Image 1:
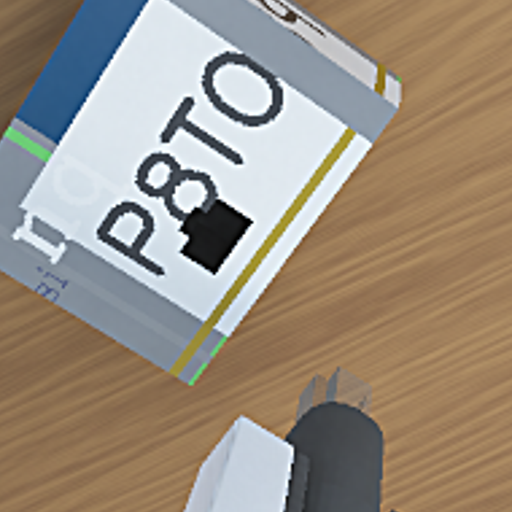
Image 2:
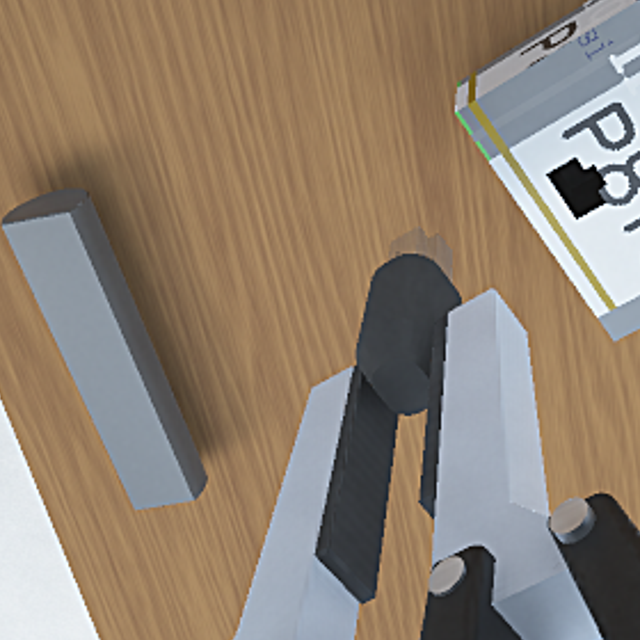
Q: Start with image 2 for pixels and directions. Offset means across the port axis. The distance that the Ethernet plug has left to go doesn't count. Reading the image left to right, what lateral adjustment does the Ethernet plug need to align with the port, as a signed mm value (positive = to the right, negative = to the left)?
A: +30 mm
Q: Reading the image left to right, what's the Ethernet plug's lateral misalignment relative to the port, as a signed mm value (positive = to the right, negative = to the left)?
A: -30 mm
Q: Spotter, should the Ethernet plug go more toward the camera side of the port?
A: Yes
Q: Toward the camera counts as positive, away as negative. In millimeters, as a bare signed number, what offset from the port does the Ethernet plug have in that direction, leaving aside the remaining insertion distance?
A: -9
